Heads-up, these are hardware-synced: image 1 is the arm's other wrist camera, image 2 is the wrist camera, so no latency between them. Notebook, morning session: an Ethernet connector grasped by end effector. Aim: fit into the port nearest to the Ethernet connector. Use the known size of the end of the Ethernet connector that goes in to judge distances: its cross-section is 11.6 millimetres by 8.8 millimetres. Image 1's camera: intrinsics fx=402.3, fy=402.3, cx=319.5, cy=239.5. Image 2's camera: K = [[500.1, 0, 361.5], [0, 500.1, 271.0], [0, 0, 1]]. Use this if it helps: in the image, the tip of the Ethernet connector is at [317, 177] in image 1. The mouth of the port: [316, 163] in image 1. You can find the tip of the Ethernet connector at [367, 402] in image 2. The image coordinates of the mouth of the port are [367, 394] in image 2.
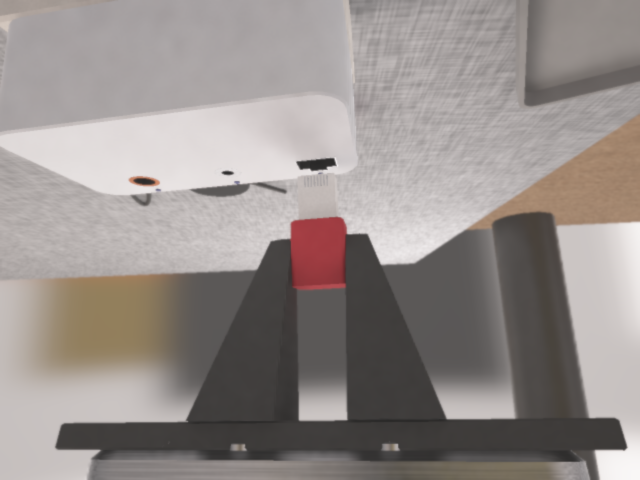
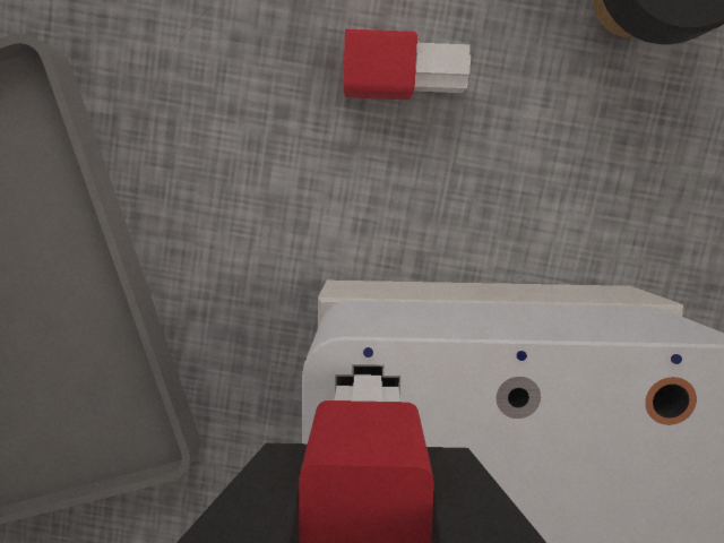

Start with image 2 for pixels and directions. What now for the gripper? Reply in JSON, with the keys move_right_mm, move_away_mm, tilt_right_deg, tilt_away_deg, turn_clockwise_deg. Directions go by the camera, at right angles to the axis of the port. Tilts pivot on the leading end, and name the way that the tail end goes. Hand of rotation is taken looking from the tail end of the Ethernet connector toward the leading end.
{"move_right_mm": 0.0, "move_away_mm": 0.3, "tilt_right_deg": 0, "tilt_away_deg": 0, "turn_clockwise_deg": 0}
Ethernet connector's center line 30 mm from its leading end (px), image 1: [321, 271]
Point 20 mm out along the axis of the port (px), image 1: [319, 224]
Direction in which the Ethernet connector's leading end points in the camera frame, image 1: [-0.04, -0.98, 0.20]
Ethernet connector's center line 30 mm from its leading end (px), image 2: [365, 496]
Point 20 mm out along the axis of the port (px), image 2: [366, 443]
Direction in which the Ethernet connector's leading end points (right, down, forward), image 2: [0.02, -0.15, 0.99]
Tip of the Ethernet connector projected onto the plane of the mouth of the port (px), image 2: [367, 392]
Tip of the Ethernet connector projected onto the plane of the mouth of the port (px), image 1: [316, 164]
